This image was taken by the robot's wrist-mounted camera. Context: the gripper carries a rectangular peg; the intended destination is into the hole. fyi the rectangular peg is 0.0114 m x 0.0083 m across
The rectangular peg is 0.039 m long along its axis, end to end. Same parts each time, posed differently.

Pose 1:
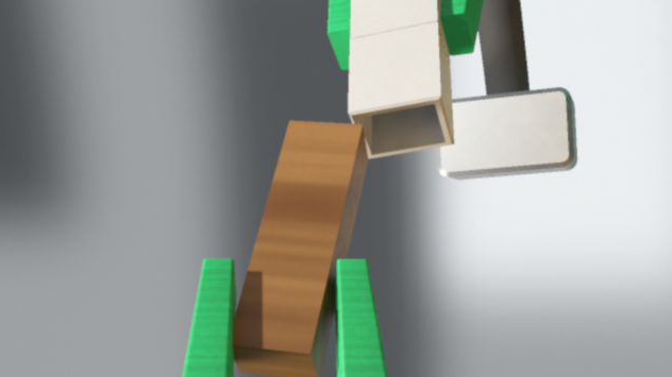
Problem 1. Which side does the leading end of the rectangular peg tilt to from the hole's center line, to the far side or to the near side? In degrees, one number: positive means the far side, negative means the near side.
-2

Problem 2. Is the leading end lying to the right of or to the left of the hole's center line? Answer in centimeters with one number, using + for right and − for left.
-1.1

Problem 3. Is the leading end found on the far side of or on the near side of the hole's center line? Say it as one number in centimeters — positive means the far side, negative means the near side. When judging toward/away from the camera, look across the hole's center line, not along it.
-0.2

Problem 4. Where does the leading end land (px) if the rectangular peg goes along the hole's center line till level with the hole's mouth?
(330, 121)

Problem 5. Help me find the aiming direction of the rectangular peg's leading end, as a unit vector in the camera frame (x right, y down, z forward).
[0.21, -0.84, 0.49]

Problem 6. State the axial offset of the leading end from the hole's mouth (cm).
0.4 cm

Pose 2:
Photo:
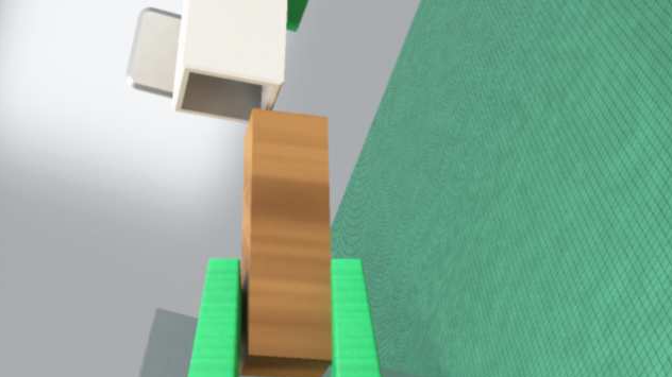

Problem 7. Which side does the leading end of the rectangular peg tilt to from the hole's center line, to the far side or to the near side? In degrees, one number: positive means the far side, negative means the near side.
-1

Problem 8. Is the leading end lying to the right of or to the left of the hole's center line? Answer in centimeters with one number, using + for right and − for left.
0.9

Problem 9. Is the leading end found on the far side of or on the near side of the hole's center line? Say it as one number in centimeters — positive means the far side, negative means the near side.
0.6

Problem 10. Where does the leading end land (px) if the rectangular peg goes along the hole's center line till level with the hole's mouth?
(285, 126)

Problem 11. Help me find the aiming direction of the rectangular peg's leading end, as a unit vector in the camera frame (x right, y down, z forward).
[-0.01, -0.90, 0.43]

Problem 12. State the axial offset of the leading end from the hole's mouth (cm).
0.0 cm

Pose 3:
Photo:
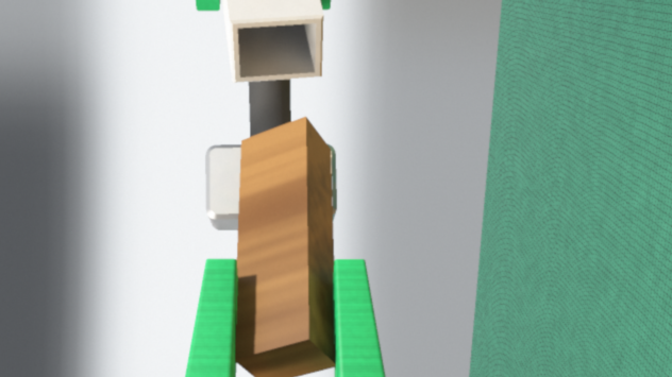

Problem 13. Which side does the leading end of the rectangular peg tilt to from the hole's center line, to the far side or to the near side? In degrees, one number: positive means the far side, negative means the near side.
-7

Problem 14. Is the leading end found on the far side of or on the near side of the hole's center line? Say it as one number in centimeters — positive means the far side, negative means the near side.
0.9

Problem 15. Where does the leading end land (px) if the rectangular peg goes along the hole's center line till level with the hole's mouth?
(278, 98)

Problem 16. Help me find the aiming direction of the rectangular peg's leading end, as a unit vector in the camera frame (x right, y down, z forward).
[-0.01, -0.83, 0.56]

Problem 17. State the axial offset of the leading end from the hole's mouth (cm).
1.2 cm

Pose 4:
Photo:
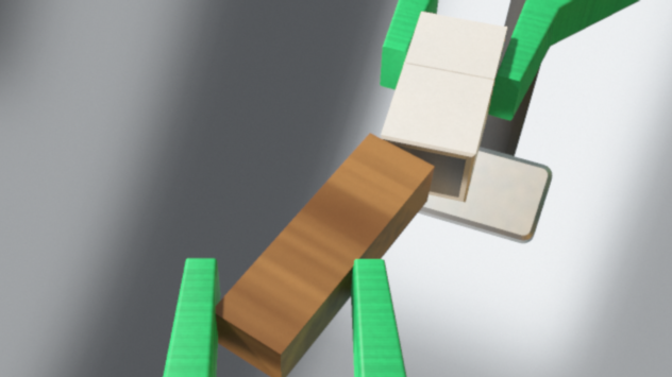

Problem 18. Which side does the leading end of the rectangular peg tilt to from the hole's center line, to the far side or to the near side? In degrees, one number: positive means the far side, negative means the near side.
-2

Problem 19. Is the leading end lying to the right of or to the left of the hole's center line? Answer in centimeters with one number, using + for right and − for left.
-0.4

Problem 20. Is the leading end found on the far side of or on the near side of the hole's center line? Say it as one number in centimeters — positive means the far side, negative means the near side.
-0.2

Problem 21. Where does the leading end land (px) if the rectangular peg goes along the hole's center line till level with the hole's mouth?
(402, 157)

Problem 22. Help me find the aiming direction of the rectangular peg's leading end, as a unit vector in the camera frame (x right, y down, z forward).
[0.57, -0.68, 0.45]

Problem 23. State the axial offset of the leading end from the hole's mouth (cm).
0.2 cm

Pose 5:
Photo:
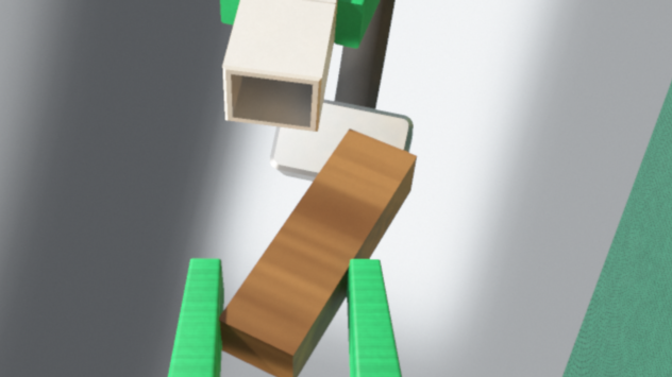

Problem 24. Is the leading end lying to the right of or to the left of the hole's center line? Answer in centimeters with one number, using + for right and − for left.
1.8

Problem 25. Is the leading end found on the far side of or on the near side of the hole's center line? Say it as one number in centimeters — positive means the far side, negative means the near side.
0.6

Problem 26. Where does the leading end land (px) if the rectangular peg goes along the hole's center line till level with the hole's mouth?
(382, 149)

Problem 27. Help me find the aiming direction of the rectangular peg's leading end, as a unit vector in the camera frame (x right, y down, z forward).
[0.47, -0.73, 0.50]

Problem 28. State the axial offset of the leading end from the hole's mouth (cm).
0.2 cm
